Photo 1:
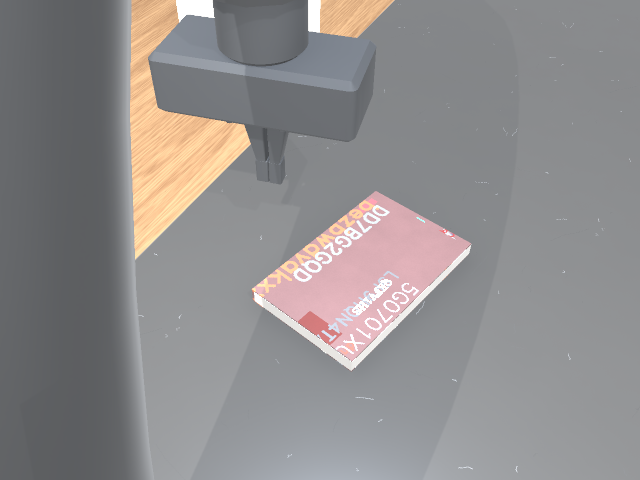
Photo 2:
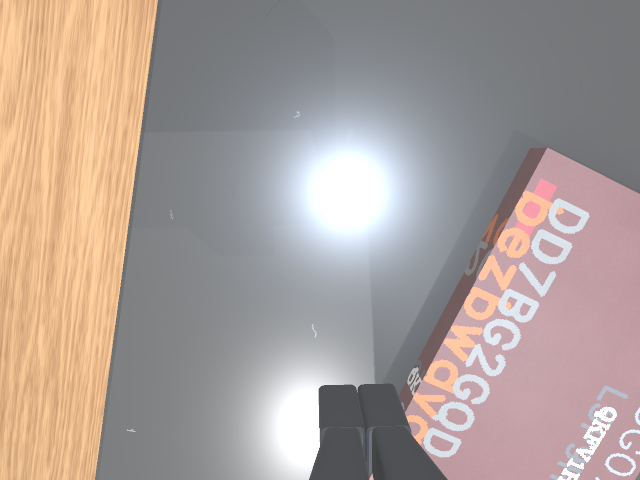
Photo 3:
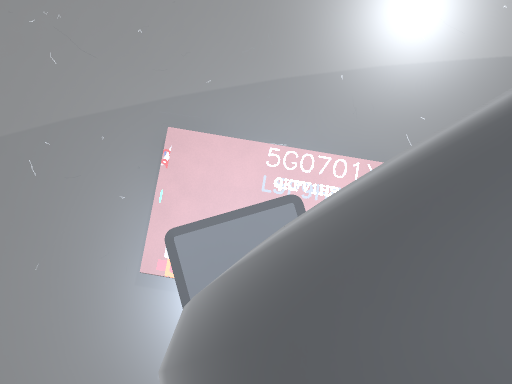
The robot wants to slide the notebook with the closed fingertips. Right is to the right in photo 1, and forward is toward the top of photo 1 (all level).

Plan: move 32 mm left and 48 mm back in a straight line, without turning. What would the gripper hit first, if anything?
Nothing
